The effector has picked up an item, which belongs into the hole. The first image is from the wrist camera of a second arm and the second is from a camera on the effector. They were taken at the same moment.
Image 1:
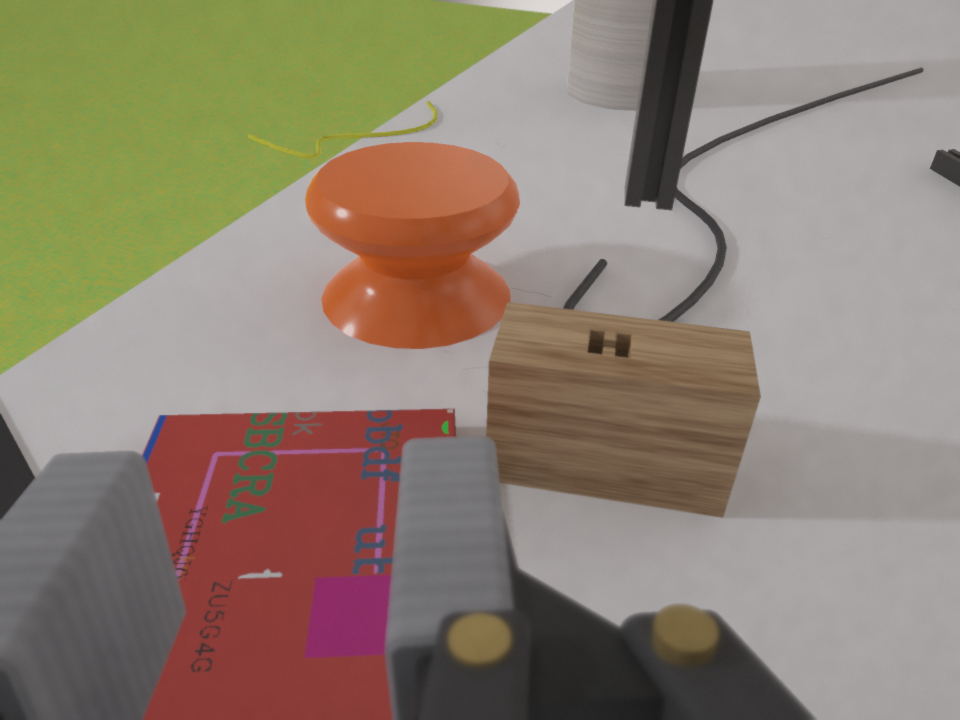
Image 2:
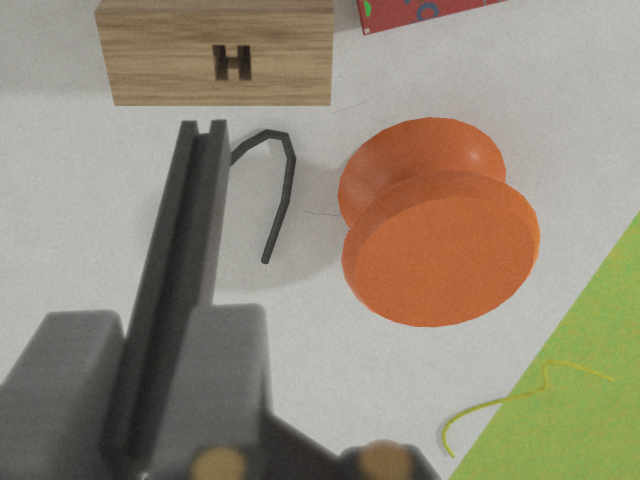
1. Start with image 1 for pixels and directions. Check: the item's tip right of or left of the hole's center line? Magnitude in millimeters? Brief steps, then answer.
Tip at [647, 198], hole at [610, 342]
Gap along the axis ≈ 35.7 mm
Pushed straight in, it lands at [623, 342]
Its miss has a component of 13.8 px right
Scale that way ≈ 4.4 px/mm
Offset = 13.8 / 4.4 = 3.1 mm
Final answer: Right, 3.1 mm
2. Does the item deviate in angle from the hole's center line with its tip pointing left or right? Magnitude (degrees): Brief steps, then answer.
Tip at [647, 198]
30 mm back along its center line: [674, 42]
If it were straight, that would be at [673, 42]
The difference has a component of 1.6 px right
At about 5.7 px/mm, that's 1.6 / 5.7 = 0.3 mm
Its back end leans asin(0.3 / 30) = 1° that way, so its tip points left
Final answer: Left, 1°
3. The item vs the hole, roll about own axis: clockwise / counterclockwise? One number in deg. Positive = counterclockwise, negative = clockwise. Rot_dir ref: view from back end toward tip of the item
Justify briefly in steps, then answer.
Across its tip, its midline runs from [624, 196] to [671, 200]
Matched to the hole, that would run from [624, 196] to [671, 201]
So it's rolled about 2° counterclockwise
Final answer: 2
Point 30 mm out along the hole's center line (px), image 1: [627, 223]
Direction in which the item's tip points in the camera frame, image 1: [-0.03, 0.81, 0.59]
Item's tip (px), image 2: [207, 139]
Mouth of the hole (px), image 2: [232, 63]
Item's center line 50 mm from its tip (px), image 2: [173, 315]
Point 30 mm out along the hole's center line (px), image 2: [223, 123]
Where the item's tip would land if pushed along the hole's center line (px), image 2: [220, 65]
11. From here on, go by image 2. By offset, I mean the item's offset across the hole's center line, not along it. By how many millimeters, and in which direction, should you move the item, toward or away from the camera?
1.3 mm toward the camera
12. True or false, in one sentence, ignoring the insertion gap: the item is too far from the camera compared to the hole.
True, it is too far from the camera.
